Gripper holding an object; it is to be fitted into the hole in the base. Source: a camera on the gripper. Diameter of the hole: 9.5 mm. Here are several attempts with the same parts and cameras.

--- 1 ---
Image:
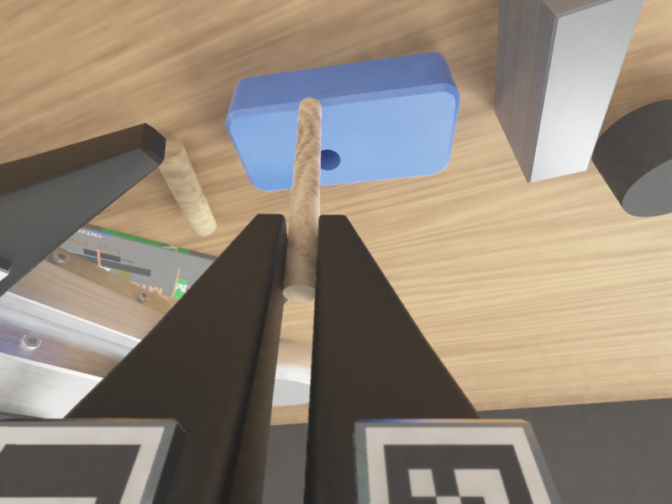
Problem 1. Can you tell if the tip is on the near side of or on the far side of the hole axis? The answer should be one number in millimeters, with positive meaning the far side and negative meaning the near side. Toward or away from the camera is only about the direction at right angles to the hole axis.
-20
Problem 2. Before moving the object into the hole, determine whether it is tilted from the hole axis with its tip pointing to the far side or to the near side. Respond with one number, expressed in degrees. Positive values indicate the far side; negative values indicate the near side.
0.3
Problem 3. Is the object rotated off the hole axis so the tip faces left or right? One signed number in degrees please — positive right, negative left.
-0.5
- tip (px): (310, 108)
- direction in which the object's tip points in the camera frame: [-0.01, -0.82, 0.58]
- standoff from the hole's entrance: 0 mm

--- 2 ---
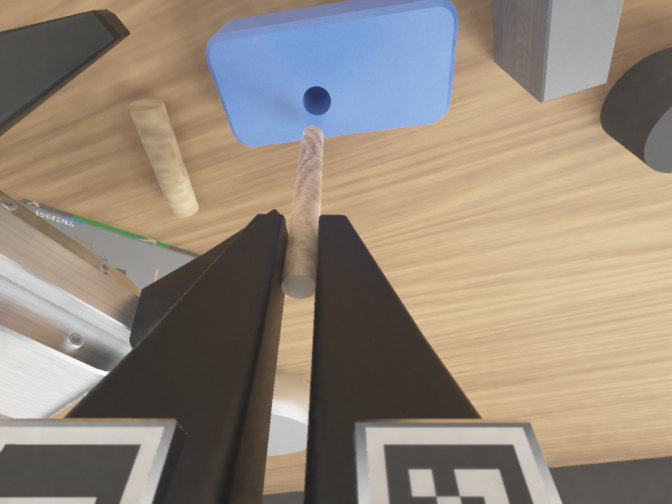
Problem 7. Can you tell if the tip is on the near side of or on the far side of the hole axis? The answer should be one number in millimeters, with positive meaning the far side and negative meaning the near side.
9
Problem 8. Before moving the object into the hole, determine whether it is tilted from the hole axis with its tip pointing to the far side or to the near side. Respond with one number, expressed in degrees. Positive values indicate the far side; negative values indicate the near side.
0.0
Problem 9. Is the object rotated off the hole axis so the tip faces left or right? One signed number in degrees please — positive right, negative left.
0.0
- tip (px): (312, 135)
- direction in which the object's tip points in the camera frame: [-0.01, -0.70, 0.71]
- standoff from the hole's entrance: 7 mm

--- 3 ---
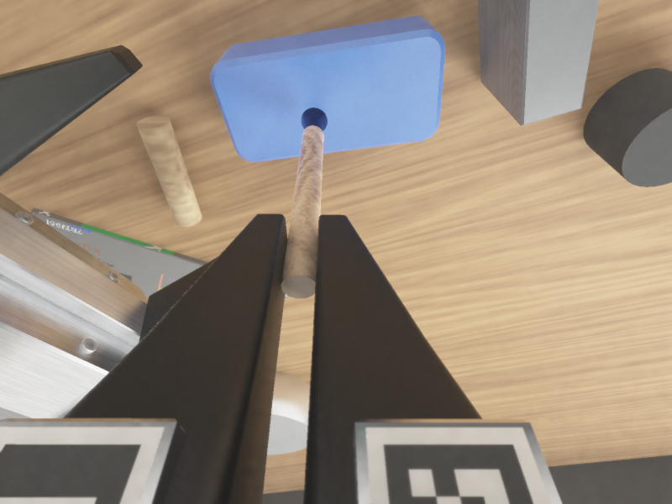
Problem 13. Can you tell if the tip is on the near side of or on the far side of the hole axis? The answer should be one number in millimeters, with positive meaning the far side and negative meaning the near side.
1
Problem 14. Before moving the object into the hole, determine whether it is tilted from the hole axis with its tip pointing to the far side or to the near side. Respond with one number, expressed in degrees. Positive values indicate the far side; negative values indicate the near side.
0.0
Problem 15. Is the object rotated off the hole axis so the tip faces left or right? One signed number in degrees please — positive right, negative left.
0.1
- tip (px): (313, 136)
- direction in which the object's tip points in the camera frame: [-0.01, -0.70, 0.71]
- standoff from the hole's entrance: 10 mm

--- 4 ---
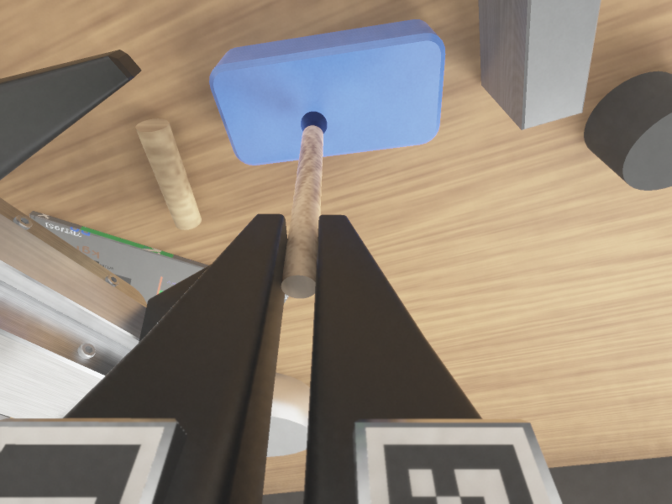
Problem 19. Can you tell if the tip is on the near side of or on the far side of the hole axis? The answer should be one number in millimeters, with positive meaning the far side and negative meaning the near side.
0
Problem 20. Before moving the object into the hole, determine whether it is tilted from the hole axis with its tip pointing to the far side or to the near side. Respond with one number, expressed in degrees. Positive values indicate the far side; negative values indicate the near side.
0.0
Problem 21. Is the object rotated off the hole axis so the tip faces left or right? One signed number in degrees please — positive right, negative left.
0.0
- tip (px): (312, 135)
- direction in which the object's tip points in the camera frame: [-0.01, -0.70, 0.71]
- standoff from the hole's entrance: 9 mm

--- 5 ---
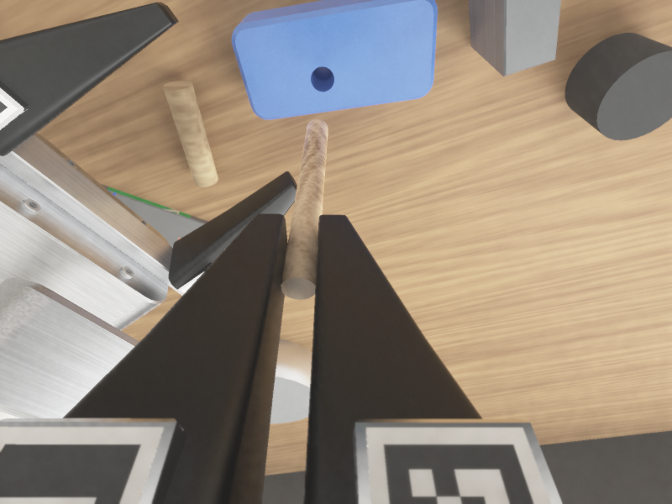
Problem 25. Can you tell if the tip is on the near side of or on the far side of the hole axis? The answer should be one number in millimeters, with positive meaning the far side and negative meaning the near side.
4
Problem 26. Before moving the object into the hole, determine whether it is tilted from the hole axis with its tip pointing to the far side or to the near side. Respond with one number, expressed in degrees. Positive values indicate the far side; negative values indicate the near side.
-2.5
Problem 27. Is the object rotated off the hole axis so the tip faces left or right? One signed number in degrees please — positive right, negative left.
1.3
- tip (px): (317, 129)
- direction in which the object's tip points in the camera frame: [0.02, -0.73, 0.68]
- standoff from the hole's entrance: 38 mm

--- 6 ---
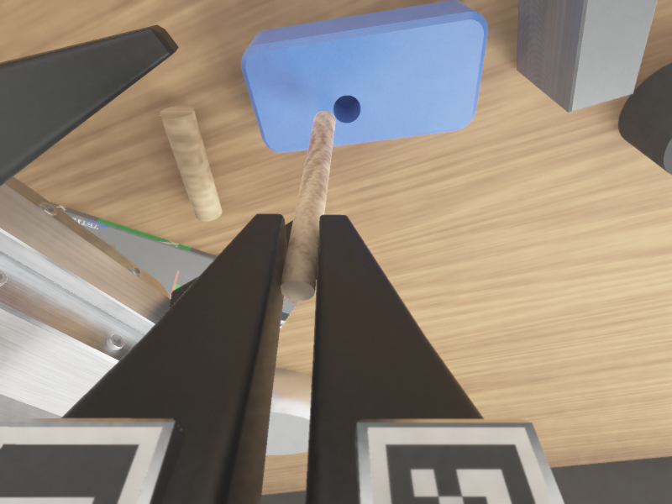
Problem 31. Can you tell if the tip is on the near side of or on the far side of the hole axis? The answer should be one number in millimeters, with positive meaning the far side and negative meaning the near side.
0
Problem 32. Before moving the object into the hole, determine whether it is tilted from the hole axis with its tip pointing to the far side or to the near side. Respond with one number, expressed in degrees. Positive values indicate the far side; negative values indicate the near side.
-5.4
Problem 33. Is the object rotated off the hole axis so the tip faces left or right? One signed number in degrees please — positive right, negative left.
4.0
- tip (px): (324, 121)
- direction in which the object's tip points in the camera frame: [0.06, -0.76, 0.64]
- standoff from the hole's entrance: 9 mm

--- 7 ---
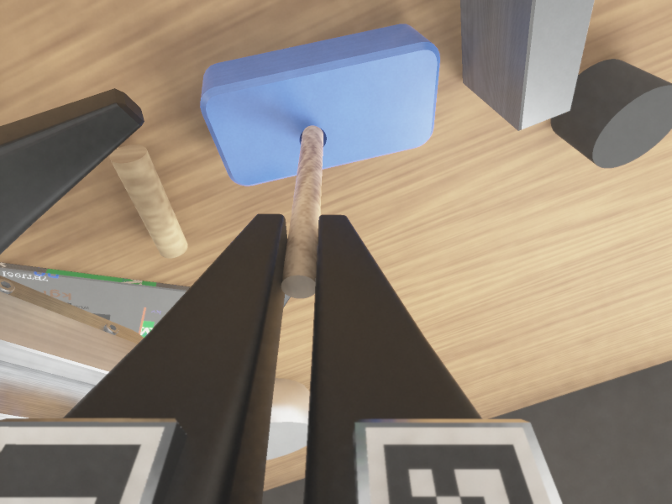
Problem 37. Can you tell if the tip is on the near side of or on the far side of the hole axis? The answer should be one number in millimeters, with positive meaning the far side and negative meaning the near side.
-2
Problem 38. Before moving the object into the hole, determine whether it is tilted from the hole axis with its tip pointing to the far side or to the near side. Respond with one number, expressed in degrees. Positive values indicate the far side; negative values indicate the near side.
5.9
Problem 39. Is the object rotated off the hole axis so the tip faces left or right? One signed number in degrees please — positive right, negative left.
10.4
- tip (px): (312, 135)
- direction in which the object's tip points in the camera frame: [-0.01, -0.70, 0.71]
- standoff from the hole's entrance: 2 mm
